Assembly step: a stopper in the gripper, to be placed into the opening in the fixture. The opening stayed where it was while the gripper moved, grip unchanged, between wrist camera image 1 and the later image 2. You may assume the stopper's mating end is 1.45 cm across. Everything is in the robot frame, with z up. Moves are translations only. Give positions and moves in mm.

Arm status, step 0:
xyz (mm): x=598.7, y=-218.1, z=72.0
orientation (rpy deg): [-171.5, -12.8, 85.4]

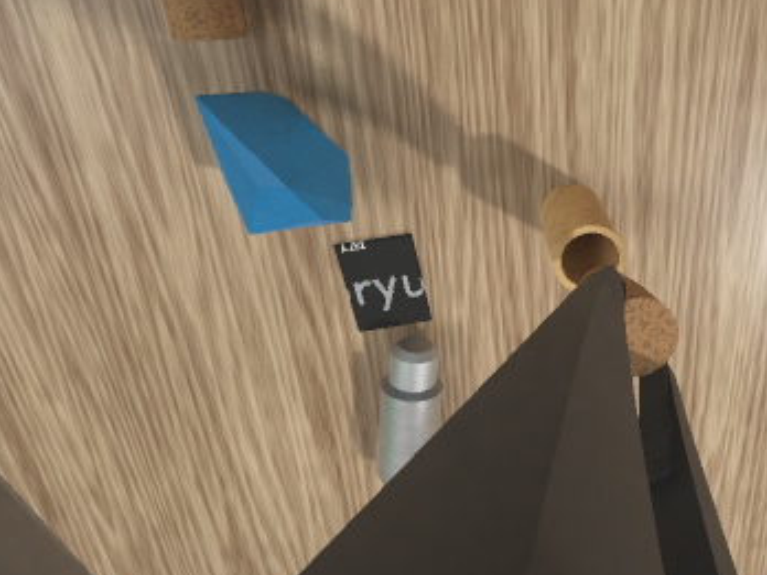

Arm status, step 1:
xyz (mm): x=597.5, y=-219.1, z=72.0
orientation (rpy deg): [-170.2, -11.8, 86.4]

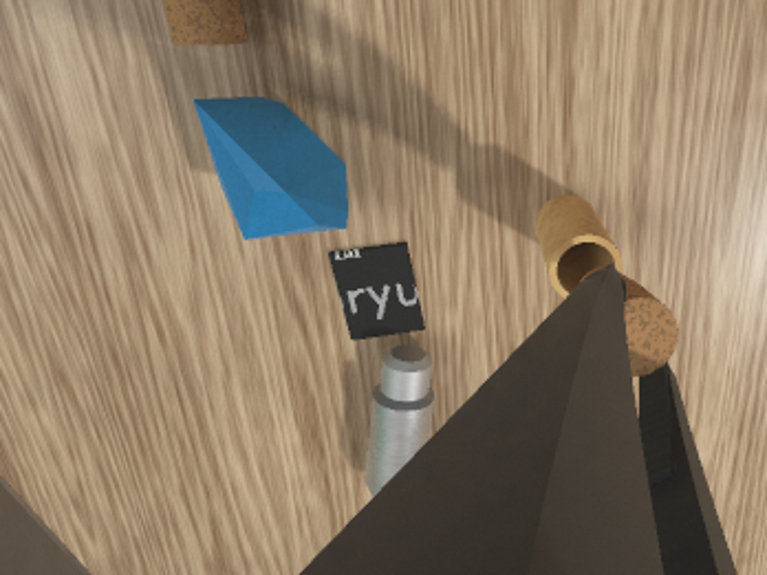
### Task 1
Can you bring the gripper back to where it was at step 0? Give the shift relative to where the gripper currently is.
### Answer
x=1.2, y=1.0, z=0.0
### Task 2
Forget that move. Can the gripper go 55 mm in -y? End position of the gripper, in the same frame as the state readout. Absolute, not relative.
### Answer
x=597.5, y=-274.1, z=72.0
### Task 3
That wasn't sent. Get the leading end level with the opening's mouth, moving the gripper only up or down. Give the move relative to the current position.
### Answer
x=0.0, y=0.0, z=-15.0
